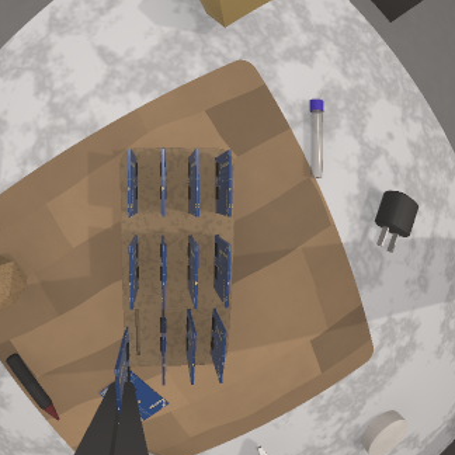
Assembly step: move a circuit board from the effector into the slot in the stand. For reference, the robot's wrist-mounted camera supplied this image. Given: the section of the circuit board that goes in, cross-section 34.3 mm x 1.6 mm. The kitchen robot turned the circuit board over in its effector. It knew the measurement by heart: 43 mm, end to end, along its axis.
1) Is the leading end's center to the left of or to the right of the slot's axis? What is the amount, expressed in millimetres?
Left, 3 mm

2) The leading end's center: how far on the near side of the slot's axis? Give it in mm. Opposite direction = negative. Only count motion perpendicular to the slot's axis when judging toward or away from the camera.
+6

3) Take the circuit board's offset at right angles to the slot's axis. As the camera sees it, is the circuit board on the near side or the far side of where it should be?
the near side

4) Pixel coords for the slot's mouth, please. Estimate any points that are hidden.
[137, 333]

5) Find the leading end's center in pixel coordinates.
[128, 355]

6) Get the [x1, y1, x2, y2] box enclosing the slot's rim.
[135, 308, 140, 355]

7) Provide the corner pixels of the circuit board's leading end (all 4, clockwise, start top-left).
[125, 326], [128, 326], [130, 381], [128, 381]

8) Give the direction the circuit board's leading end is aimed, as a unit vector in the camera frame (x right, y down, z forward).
[0.01, -0.12, 0.99]

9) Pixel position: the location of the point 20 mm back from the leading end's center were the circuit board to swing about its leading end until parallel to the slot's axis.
[124, 374]

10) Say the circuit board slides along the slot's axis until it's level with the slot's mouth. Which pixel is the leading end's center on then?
[134, 323]
